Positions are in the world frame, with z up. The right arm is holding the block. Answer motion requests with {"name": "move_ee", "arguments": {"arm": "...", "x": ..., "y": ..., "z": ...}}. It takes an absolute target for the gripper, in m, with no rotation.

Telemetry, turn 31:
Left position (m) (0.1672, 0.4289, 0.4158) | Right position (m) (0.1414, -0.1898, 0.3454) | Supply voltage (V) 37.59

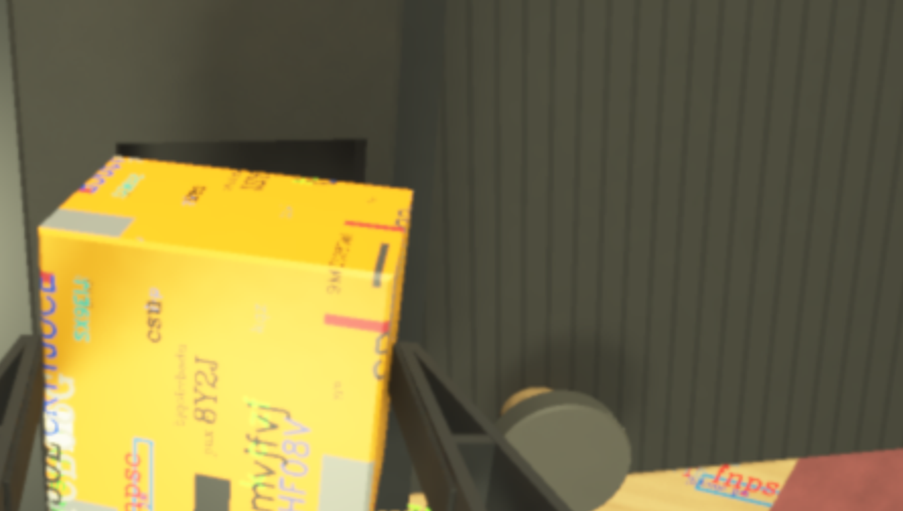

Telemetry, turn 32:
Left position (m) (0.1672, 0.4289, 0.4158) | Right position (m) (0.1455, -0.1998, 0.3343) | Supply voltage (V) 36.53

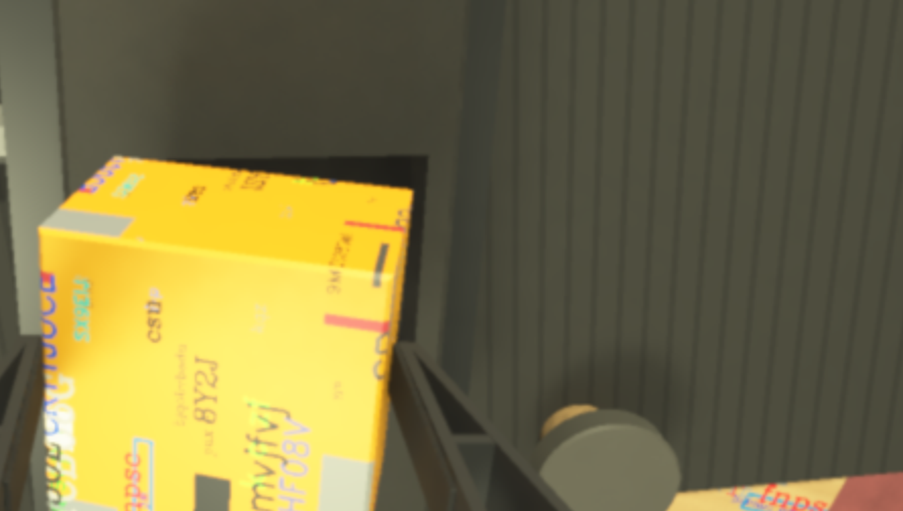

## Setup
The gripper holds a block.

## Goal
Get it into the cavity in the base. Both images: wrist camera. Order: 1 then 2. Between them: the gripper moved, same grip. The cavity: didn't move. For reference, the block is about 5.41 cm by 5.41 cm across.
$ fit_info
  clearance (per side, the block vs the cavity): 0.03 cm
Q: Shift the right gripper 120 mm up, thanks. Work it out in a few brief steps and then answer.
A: Now at (0.1455, -0.1998, 0.3343)
Move by (0.0000, 0.0000, 0.1200)
x: 0.1455 + 0.0000 = 0.1455
y: -0.1998 + 0.0000 = -0.1998
z: 0.3343 + 0.1200 = 0.4543
So: {"name": "move_ee", "arguments": {"arm": "right", "x": 0.1455, "y": -0.1998, "z": 0.4543}}

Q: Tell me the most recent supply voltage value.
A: 36.53 V

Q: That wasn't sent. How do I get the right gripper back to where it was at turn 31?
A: {"name": "move_ee", "arguments": {"arm": "right", "x": 0.1414, "y": -0.1898, "z": 0.3454}}
